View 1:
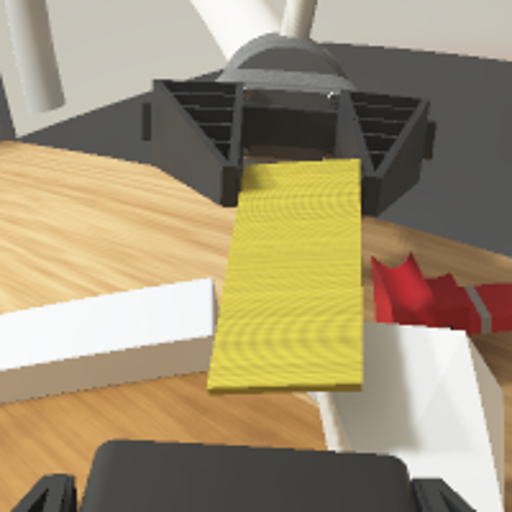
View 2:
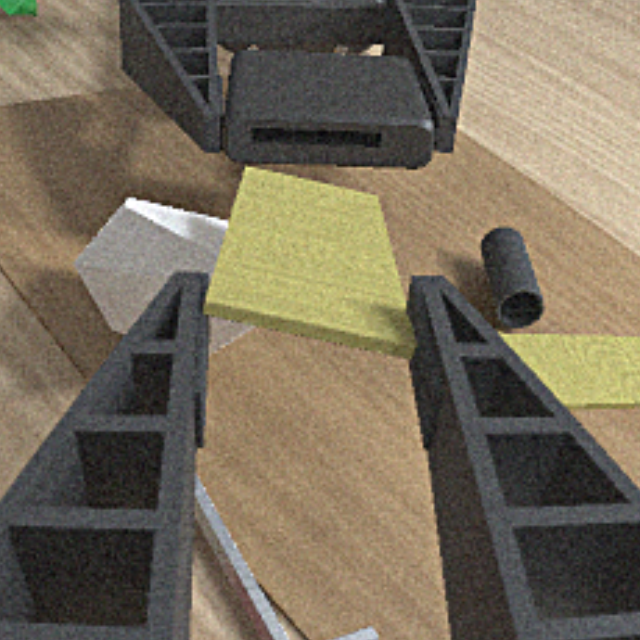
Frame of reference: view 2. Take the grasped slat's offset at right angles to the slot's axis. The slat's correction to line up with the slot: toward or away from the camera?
Away
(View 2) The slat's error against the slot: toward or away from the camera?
Toward
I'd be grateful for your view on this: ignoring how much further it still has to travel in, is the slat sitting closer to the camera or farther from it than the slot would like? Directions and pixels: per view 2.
closer
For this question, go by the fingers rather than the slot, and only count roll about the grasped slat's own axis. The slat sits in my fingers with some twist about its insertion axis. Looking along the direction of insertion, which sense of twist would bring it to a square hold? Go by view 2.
Counterclockwise
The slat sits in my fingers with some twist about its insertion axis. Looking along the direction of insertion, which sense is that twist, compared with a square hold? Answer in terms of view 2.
Clockwise
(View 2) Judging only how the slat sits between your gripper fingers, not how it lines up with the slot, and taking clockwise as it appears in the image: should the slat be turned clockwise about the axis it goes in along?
No
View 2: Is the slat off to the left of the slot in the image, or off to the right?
It's off to the left.
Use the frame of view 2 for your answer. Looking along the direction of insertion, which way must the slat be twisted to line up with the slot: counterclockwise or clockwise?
counterclockwise
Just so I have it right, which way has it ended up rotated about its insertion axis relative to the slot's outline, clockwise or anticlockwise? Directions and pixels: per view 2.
Clockwise
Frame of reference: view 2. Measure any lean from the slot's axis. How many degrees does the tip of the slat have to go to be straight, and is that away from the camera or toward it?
16°, toward the camera
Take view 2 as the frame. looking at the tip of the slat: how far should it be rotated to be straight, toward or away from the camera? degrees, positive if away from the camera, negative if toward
-16°
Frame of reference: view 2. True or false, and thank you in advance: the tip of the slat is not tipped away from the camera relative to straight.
False
